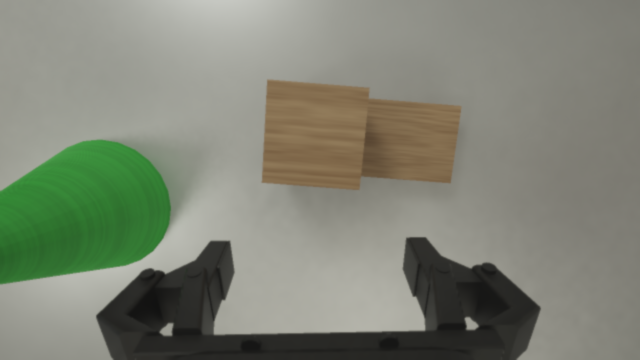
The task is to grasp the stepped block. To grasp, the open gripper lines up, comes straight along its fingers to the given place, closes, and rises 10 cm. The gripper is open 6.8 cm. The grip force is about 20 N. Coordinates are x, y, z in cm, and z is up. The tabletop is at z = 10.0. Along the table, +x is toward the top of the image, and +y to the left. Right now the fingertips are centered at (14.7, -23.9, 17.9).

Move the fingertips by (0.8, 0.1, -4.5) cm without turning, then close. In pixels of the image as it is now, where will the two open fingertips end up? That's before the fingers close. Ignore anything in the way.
(250, 208) and (380, 206)

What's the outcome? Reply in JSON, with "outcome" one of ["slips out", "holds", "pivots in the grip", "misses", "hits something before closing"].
{"outcome": "misses"}
